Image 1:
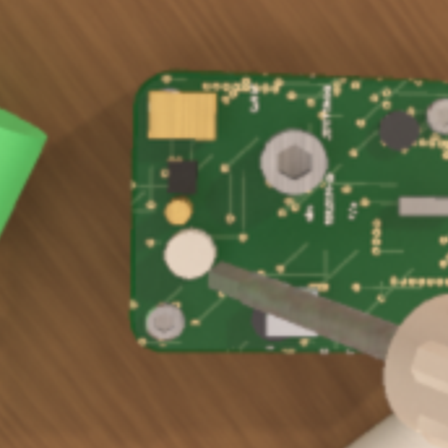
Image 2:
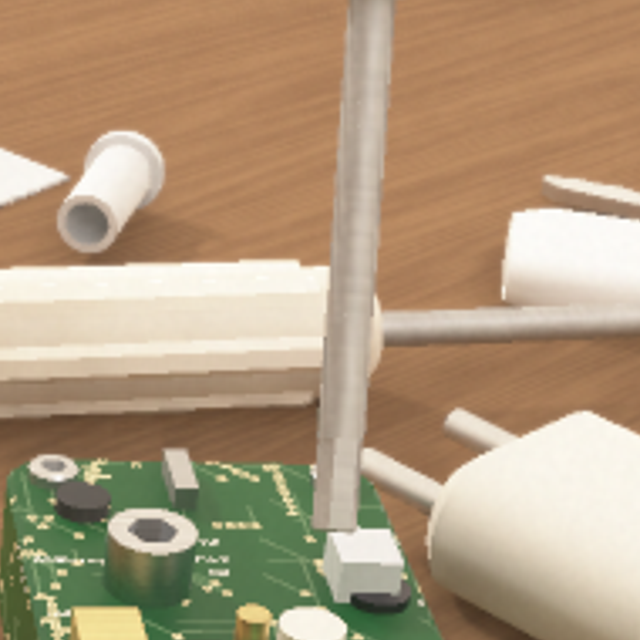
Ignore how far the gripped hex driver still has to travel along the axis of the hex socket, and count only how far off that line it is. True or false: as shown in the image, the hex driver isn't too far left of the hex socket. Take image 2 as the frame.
True
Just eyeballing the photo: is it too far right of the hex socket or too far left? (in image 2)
It's too far right.
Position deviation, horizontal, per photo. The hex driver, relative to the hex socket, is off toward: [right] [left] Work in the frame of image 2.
Right
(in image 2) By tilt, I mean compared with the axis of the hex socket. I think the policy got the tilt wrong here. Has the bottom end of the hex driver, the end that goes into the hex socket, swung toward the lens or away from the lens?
toward
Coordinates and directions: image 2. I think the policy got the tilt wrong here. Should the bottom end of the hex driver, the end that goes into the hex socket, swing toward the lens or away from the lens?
away
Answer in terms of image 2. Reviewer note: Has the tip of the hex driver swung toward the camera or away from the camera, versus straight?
The tip has swung 28° toward the camera.
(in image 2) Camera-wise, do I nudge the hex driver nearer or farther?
farther
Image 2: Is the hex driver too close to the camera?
Yes.
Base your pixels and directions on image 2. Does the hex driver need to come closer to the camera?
No.
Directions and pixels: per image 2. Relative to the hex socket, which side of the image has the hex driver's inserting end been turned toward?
Right
